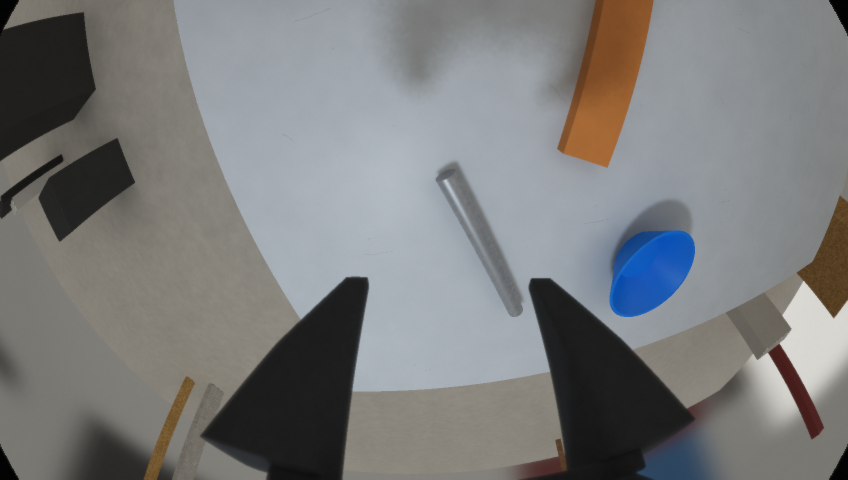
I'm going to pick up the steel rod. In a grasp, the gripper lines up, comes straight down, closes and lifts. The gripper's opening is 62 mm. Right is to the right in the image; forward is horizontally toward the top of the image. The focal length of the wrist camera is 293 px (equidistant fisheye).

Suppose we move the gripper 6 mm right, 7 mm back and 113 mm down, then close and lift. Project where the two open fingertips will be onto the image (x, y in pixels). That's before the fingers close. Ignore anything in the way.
[405, 181] and [491, 183]

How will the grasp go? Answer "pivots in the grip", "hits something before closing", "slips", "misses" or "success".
slips

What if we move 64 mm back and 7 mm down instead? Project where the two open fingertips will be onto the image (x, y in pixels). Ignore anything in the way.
[385, 359] and [498, 359]

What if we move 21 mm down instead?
[376, 249] and [516, 250]
